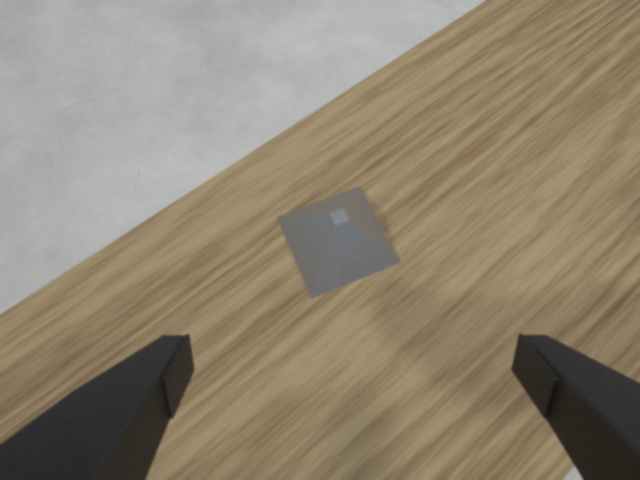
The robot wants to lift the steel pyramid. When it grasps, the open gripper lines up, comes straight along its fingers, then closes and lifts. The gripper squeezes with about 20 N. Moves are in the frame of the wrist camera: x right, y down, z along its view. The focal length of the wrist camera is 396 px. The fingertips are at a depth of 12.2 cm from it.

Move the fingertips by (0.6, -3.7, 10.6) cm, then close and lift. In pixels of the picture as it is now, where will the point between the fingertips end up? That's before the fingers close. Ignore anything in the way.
(347, 235)

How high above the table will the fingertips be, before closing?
1.2 cm

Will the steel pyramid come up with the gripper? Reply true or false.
false

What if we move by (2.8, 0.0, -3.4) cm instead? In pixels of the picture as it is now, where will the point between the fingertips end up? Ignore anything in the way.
(493, 395)

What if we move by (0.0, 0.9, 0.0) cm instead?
(353, 380)

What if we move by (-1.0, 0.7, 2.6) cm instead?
(321, 350)
